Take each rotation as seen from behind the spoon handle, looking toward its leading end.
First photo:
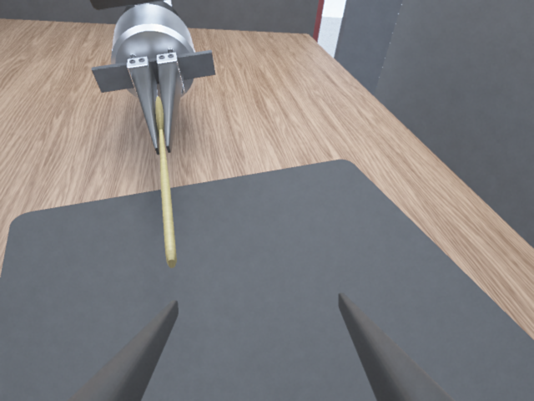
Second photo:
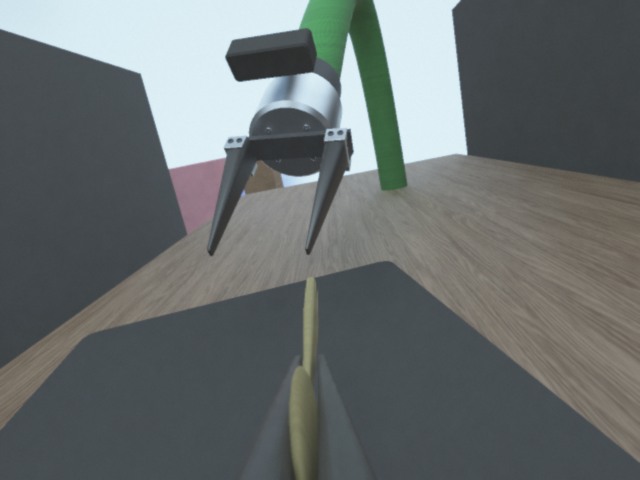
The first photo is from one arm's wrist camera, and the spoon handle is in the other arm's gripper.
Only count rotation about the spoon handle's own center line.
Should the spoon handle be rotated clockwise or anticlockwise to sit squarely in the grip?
clockwise
